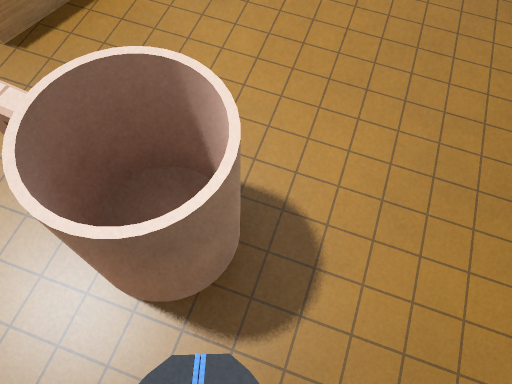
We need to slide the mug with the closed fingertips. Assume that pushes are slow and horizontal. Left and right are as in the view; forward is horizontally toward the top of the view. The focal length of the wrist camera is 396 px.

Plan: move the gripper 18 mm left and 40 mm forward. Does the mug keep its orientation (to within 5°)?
Yes.

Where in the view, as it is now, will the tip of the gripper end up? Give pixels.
(154, 233)

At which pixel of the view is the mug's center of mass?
(140, 190)

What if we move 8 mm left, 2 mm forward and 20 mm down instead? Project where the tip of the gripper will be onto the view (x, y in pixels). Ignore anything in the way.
(182, 362)

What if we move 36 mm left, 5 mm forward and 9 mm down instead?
(89, 346)

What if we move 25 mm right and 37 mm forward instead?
(282, 243)

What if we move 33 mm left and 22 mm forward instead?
(101, 285)

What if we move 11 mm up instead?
(198, 360)
